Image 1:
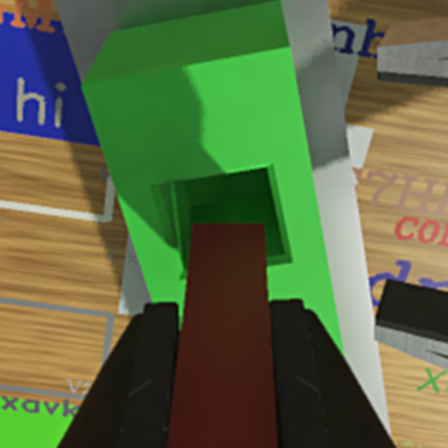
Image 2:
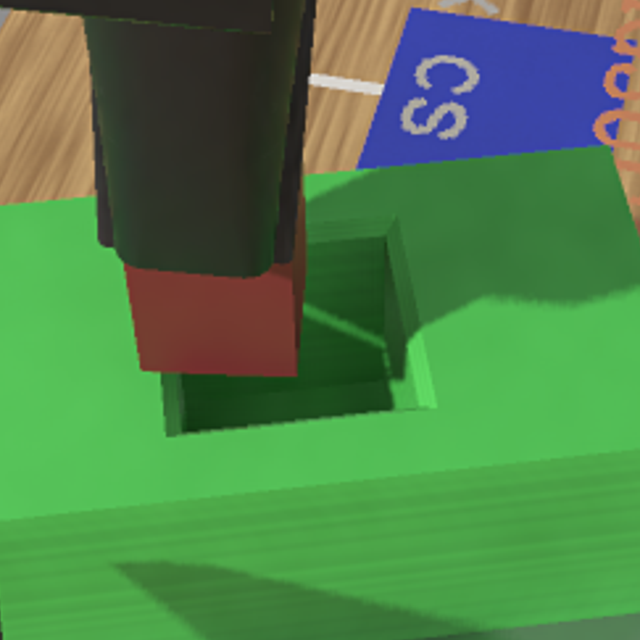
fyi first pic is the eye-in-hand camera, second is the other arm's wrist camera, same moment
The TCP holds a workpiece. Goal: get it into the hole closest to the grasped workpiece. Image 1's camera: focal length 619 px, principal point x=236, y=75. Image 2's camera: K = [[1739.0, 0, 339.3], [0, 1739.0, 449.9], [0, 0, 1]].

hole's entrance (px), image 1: x=223, y=224
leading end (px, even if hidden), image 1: x=229, y=250
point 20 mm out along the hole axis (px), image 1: x=220, y=297
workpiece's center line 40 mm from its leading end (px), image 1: x=224, y=435
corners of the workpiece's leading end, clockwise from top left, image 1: x=195, y=224, x=261, y=223, x=261, y=275, x=198, y=275
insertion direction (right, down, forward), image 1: [0.01, -0.40, 0.91]
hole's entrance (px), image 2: x=287, y=320
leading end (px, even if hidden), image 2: x=226, y=319
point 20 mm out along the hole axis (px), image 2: x=278, y=164
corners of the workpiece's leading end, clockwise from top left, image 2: x=164, y=265, x=301, y=269, x=291, y=376, x=148, y=371
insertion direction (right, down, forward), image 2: [0.01, 0.60, 0.80]
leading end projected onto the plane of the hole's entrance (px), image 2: x=227, y=327
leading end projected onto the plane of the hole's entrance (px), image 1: x=229, y=246
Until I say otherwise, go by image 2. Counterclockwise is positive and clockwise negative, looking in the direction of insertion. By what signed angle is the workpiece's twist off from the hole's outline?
-11°
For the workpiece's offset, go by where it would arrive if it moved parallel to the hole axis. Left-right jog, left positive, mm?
-5.7 mm
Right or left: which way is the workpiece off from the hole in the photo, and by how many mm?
Left, 5.7 mm
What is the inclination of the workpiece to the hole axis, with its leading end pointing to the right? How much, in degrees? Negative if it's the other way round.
0
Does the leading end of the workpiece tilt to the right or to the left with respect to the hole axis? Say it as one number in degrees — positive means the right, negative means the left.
0
